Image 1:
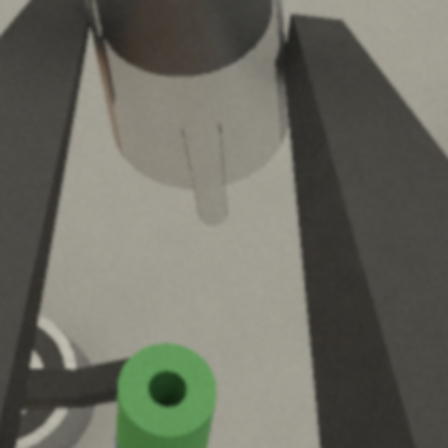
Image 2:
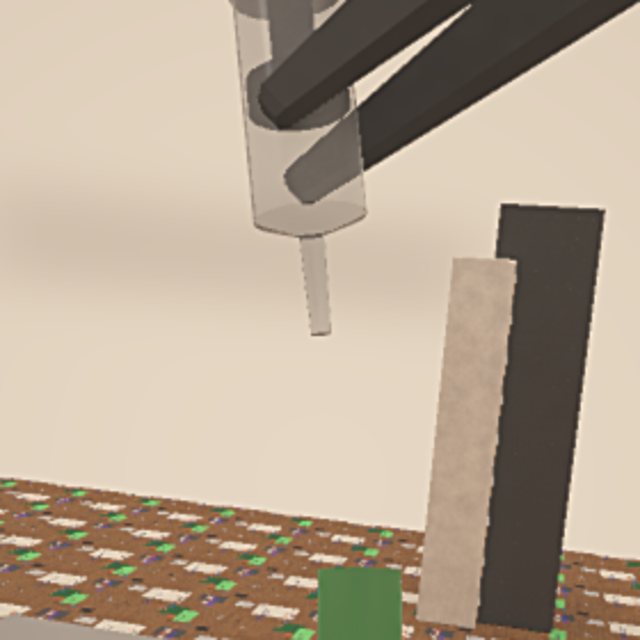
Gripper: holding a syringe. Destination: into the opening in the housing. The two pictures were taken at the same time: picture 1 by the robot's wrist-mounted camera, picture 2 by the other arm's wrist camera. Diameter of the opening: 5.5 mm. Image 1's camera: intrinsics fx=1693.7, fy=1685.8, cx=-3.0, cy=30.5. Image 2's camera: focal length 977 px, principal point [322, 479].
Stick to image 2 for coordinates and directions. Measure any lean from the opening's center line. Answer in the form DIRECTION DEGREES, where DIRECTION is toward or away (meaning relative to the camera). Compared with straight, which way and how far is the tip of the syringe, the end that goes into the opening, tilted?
away 8

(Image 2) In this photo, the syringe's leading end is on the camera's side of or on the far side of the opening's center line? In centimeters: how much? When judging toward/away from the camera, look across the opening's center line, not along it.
0.38 cm to the far side

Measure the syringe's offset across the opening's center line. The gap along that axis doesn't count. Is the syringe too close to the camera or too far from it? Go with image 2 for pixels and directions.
Too far
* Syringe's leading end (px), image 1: [213, 213]
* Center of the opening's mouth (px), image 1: [167, 388]
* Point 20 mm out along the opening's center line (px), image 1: [174, 332]
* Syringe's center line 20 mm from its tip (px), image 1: [200, 118]
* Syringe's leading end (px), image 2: [321, 334]
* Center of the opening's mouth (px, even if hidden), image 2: [359, 570]
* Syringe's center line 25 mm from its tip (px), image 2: [307, 194]
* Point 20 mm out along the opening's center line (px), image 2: [358, 451]
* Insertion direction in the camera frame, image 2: [0.00, 0.99, -0.16]
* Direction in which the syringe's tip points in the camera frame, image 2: [0.10, 1.00, -0.02]
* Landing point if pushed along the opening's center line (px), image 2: [321, 571]
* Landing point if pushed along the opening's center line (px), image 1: [193, 347]

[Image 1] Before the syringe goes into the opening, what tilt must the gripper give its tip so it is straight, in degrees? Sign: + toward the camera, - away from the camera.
-4°

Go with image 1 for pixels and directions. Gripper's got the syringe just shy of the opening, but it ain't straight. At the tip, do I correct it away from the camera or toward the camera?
Away
